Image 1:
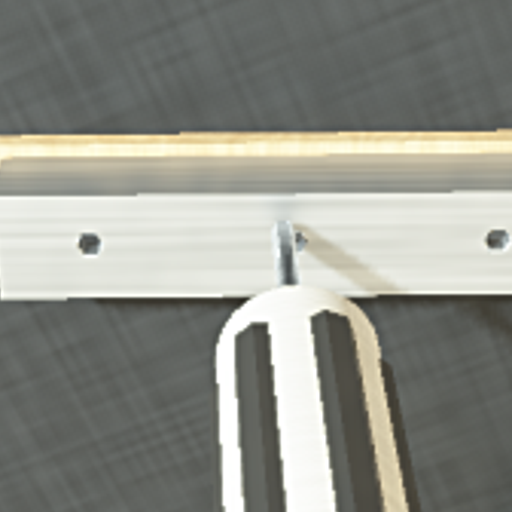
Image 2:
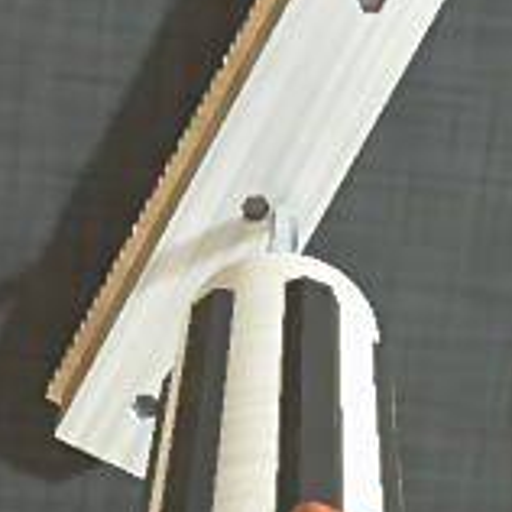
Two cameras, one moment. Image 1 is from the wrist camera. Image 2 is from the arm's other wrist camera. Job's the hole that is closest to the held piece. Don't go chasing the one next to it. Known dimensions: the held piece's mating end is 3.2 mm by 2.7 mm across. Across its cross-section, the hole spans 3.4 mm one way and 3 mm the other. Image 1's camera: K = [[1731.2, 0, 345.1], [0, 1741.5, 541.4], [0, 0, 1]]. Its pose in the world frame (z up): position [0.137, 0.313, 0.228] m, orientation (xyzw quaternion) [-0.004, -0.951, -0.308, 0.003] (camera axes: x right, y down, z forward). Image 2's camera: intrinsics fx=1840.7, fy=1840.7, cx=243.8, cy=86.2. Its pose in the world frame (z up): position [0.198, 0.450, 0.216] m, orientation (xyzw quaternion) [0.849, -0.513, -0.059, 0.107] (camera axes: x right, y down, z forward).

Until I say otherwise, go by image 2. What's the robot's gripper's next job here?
Tilt the held piece's back end 3° right and 3° toward the camera, pivoting on its tip. Shift the held piece 3.2 mm left. Then guide it straight in.
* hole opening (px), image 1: (293, 243)
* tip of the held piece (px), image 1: (282, 230)
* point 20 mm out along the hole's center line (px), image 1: (291, 315)
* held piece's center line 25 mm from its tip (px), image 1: (294, 323)
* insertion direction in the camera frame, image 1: [-0.01, -0.59, 0.81]
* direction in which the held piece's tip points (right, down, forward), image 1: [-0.08, -0.59, 0.80]
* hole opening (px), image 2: (255, 209)
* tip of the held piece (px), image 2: (284, 216)
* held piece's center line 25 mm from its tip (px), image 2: (279, 309)
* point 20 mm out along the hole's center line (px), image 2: (257, 269)
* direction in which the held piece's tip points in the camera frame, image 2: [0.04, -0.30, 0.95]
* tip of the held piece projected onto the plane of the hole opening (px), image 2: (283, 210)
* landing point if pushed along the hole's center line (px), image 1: (283, 223)
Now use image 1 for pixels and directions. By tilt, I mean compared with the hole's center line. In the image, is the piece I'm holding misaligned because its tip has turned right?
No
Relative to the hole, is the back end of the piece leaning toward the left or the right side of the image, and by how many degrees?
Toward the right side, 4 degrees
